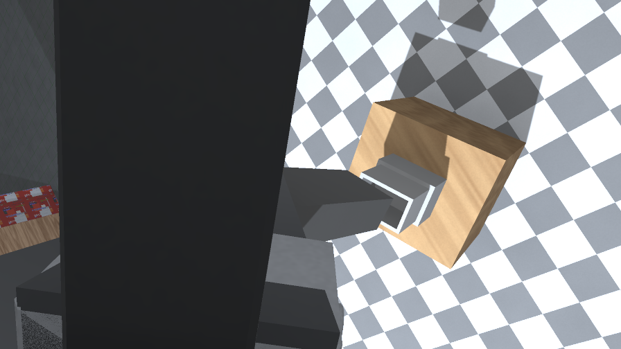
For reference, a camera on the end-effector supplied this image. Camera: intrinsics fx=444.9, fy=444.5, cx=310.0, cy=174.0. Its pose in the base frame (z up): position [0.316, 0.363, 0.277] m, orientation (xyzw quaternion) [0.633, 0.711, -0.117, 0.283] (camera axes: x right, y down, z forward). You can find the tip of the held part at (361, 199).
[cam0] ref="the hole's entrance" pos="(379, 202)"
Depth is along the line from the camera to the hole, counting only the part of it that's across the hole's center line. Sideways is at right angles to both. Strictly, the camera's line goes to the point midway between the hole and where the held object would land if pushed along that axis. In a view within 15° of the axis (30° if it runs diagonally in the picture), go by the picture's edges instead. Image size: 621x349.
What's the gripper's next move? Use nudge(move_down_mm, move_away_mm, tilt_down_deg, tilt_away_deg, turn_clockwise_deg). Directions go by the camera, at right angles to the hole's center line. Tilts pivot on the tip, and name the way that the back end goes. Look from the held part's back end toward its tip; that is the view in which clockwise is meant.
nudge(5.0, 7.0, 10, 7, -2)

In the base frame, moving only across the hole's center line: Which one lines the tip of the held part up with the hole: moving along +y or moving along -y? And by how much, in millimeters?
-y, 2 mm

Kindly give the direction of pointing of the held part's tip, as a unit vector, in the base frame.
[0.21, 0.00, -0.98]

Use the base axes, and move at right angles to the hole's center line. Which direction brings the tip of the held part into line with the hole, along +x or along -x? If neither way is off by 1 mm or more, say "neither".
+x

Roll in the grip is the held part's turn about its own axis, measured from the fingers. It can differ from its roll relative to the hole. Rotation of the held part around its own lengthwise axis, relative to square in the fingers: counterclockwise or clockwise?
clockwise

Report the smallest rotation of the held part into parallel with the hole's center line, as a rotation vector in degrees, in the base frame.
[0, 12, 0]

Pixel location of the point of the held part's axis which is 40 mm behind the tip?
(308, 203)

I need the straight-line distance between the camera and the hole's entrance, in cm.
20.3 cm

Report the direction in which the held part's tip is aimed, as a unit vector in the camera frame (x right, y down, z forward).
[0.53, 0.01, 0.85]

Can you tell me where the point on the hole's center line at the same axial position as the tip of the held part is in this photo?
(354, 217)

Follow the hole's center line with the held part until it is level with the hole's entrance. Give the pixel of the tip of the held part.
(386, 186)
